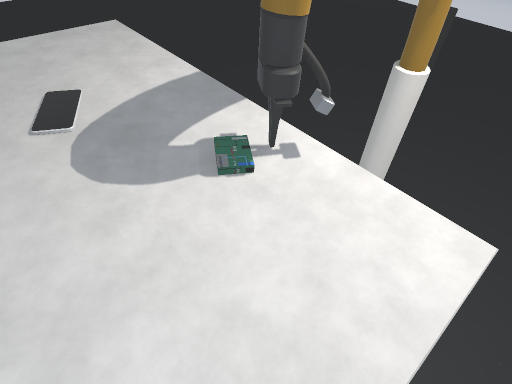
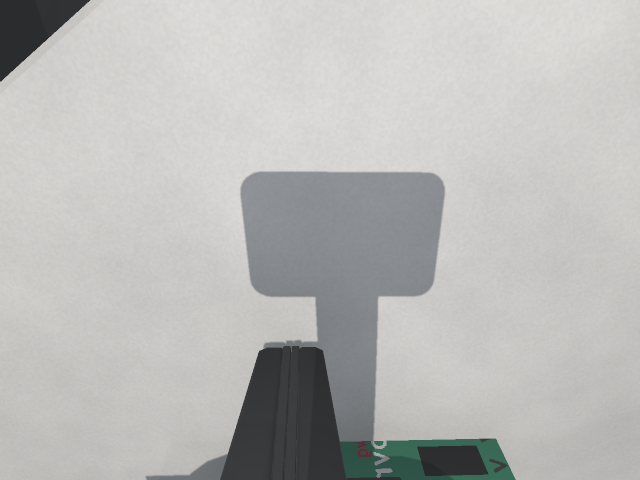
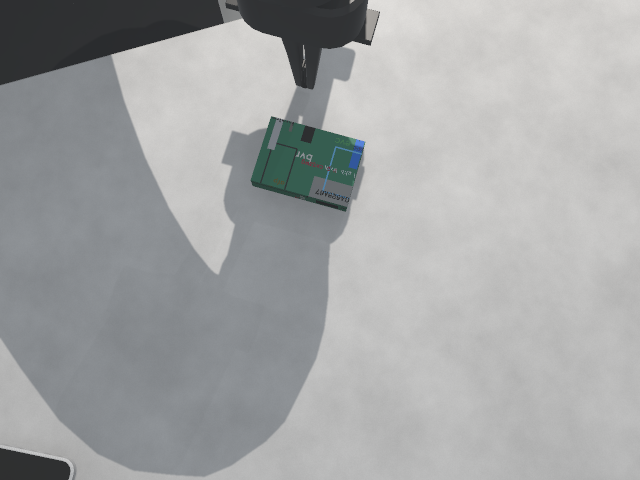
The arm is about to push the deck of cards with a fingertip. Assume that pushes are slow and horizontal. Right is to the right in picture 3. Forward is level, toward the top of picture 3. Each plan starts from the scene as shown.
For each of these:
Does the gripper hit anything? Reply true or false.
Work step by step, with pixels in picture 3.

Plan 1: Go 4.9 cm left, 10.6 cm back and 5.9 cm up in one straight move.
Path of the gripper's tip: (305, 84) to (238, 177)
Height above the table: 0.5 cm to 6.4 cm
Nothing is in the way.
Answer: false

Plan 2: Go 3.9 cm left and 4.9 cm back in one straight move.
Path of the gripper's tip: (305, 84) to (260, 136)
Height above the table: 0.5 cm to 0.5 cm
After 4.2 cm, a finger hits the deck of cards at (271, 116).
Answer: true

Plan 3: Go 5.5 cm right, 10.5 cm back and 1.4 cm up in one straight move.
Path of the gripper's tip: (305, 84) to (370, 193)
Height above the table: 0.5 cm to 1.9 cm
After 5.4 cm, a finger hits the deck of cards at (331, 132).
Answer: true

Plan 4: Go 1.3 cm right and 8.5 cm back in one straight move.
Path of the gripper's tip: (305, 84) to (320, 175)
Height above the table: 0.5 cm to 0.5 cm
After 4.3 cm, a finger hits the deck of cards at (310, 127).
Answer: true
